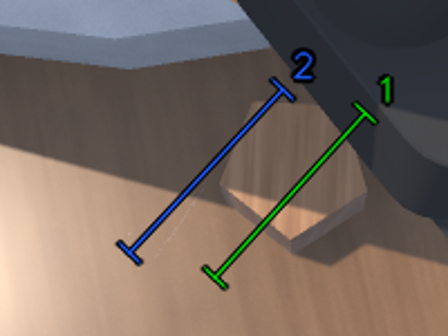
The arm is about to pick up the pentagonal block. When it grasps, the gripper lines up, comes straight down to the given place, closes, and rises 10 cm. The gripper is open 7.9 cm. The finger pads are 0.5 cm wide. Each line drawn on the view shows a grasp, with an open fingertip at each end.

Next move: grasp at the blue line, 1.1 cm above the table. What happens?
A finger catches its edge, and pushes it aside.
